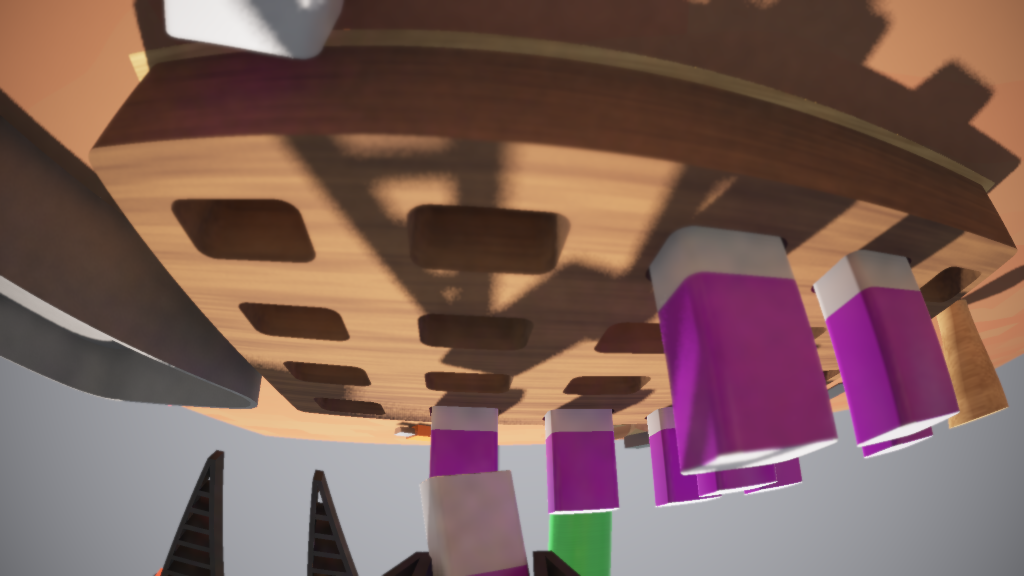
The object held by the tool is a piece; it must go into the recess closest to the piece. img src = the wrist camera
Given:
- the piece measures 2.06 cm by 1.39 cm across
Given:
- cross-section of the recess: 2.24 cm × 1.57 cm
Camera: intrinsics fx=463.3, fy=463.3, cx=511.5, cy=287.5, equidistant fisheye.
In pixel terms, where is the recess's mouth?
(468, 383)

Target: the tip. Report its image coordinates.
(464, 477)

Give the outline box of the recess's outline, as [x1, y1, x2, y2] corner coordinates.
[423, 370, 515, 393]

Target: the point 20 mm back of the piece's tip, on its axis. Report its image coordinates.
(477, 557)

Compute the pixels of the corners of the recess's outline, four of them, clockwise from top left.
(423, 370), (515, 374), (507, 393), (426, 390)

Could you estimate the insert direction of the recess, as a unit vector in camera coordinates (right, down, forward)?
[-0.01, -0.86, 0.51]

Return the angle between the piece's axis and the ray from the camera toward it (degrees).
83 deg

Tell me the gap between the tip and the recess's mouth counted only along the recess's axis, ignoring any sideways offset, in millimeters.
24.7 mm

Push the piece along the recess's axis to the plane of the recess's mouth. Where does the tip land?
(466, 384)

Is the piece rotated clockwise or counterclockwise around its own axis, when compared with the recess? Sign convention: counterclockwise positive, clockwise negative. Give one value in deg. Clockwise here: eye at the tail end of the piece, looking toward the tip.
-17

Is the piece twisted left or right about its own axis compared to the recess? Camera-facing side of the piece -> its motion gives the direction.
Right

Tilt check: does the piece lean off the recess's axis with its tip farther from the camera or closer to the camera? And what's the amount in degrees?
0 deg

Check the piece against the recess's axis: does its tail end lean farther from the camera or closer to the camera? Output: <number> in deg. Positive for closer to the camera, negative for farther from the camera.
0

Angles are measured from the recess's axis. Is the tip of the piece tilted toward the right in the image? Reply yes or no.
no

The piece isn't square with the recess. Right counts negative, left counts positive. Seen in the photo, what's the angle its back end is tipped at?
-9°

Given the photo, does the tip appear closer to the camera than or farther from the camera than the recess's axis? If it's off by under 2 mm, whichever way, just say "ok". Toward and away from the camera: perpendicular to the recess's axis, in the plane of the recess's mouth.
ok

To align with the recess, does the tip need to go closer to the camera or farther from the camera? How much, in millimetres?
Closer, 0.7 mm

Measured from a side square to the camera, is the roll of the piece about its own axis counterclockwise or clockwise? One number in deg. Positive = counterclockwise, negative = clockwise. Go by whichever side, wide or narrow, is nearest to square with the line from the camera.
-20
